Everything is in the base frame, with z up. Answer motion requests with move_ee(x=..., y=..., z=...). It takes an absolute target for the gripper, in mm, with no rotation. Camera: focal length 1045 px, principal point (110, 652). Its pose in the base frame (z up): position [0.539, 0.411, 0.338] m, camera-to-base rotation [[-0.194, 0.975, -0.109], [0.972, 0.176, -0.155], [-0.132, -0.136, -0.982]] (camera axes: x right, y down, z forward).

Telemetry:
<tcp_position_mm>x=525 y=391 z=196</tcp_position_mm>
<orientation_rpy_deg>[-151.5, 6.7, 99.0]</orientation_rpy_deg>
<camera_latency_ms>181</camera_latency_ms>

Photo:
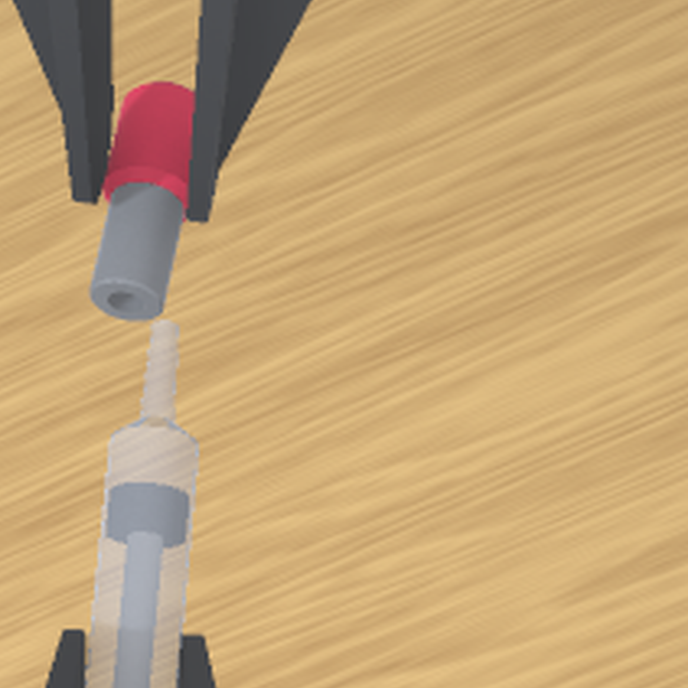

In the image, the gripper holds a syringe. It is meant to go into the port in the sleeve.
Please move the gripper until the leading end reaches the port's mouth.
move_ee(x=523, y=385, z=198)
